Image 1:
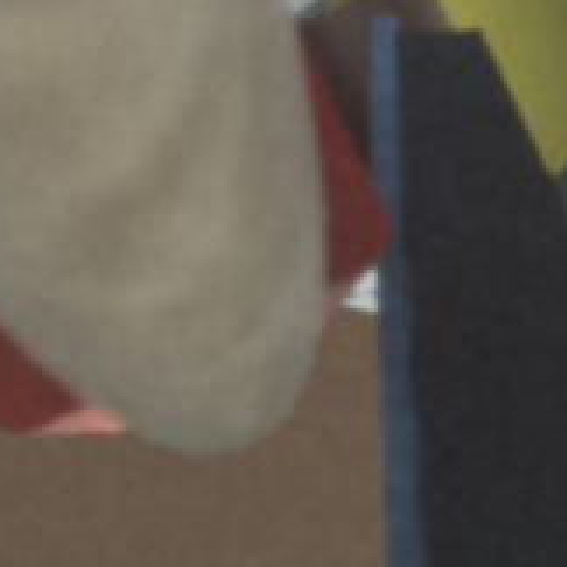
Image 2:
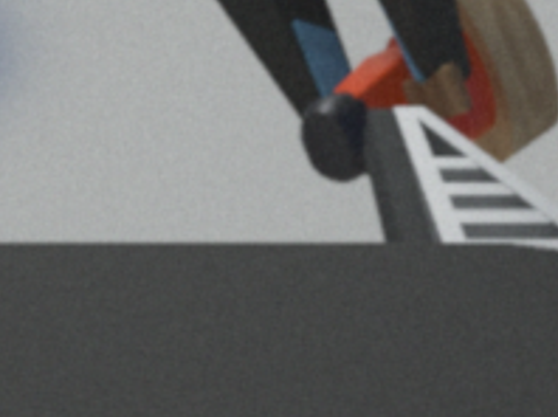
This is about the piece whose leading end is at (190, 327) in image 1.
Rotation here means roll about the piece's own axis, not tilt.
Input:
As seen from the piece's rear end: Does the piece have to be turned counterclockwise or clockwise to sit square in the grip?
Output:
clockwise
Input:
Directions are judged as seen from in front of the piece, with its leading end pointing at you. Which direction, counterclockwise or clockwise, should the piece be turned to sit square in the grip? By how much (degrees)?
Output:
24° counterclockwise
